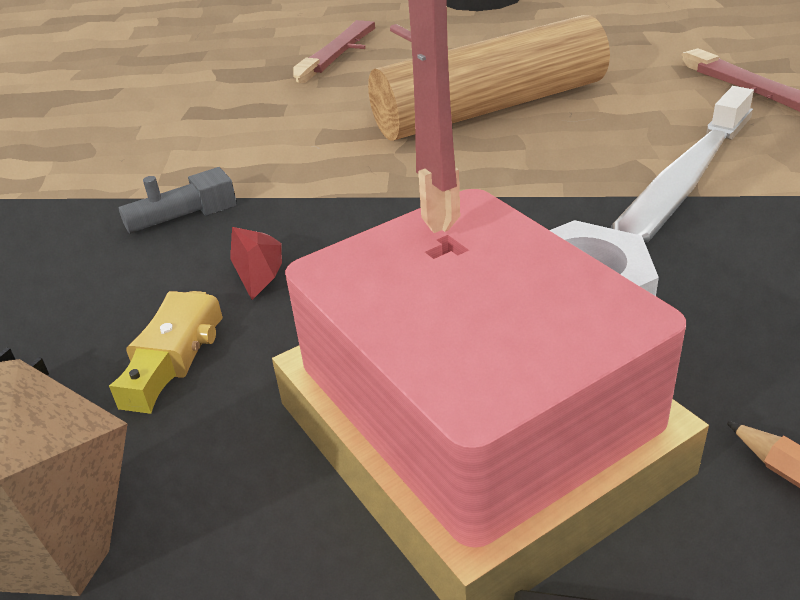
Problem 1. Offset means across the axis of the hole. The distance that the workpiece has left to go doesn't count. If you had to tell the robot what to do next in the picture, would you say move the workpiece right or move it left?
I'd say move it right.

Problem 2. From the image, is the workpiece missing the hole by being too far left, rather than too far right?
Yes

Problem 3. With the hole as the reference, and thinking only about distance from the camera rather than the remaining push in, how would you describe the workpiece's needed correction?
Closer to the camera

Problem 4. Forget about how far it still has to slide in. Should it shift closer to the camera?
Yes

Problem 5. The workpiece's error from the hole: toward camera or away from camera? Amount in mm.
Away from camera, 4.6 mm.
